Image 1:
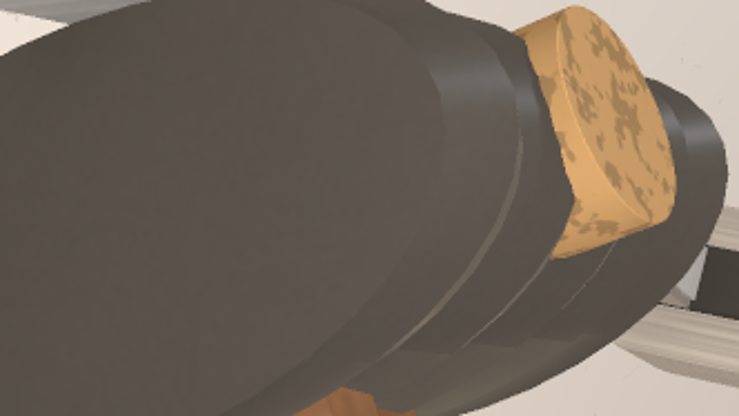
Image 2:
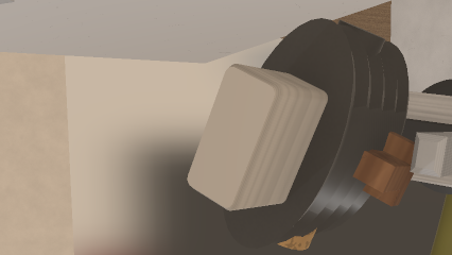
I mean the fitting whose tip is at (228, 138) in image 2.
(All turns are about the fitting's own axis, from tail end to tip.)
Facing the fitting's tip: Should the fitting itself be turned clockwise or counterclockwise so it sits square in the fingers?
counterclockwise
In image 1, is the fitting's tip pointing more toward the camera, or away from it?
away
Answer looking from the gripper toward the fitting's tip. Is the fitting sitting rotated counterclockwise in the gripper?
yes
